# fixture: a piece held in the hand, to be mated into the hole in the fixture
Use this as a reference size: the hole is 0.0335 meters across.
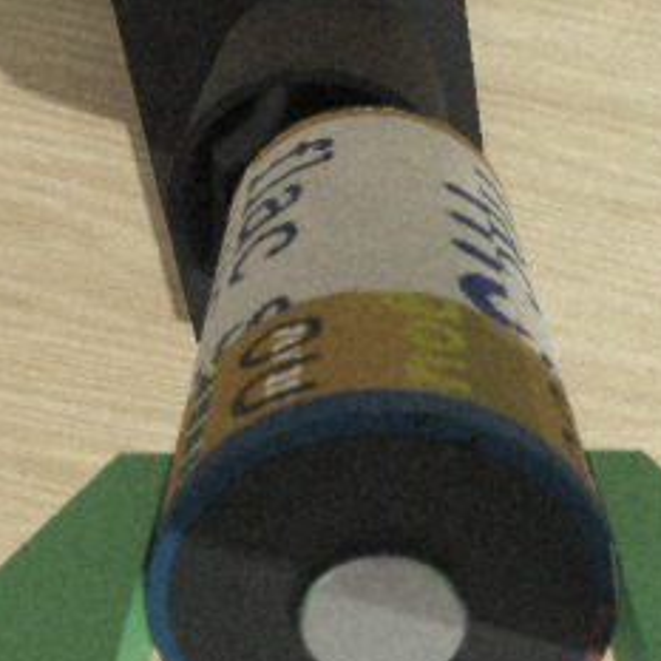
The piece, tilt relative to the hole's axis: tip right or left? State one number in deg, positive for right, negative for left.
-1
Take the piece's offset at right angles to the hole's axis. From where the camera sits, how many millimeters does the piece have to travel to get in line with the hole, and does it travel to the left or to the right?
6.9 mm, to the left
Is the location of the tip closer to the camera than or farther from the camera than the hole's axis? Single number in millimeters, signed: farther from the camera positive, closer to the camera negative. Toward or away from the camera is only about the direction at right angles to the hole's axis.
-1.4
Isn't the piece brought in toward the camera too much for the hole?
Yes
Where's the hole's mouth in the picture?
(314, 210)
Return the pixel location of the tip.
(369, 238)
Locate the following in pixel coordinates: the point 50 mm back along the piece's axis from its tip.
(379, 511)
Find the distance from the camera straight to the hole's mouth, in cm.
14.6 cm
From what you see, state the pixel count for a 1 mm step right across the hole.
8.0
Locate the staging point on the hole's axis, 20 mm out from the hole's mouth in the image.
(306, 283)
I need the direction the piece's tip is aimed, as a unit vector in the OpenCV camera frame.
[0.00, -0.42, 0.91]
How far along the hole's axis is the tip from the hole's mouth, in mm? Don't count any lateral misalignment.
10.3 mm
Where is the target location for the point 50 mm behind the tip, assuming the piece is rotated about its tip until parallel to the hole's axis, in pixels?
(370, 510)
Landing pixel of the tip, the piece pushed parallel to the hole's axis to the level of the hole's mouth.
(369, 202)
